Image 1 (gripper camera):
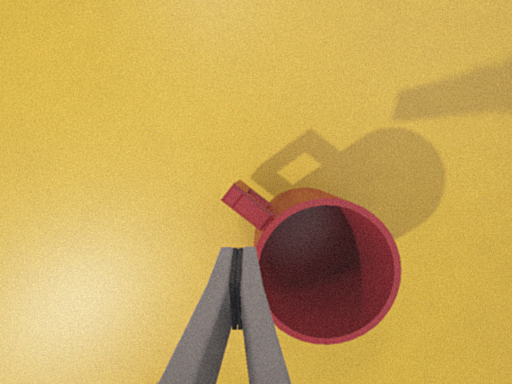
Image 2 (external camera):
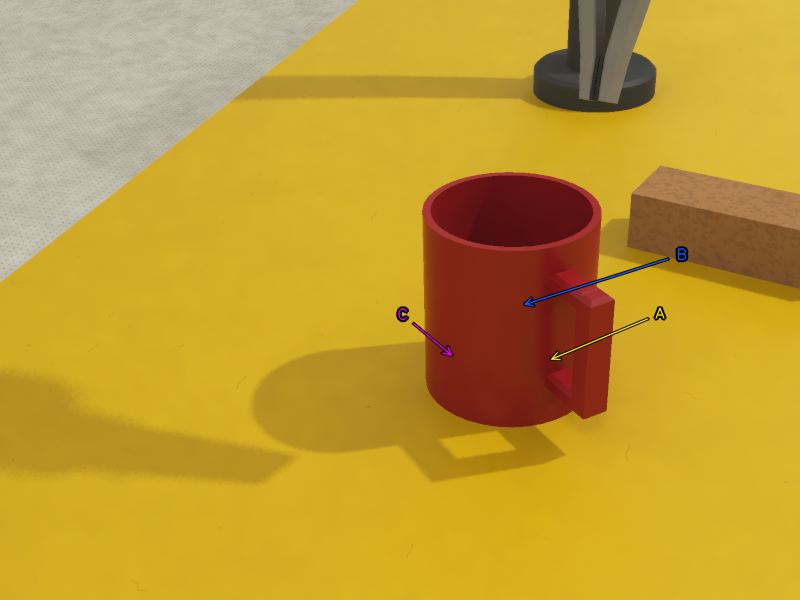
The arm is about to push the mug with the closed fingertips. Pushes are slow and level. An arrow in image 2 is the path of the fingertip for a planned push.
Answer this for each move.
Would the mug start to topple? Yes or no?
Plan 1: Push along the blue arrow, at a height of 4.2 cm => No
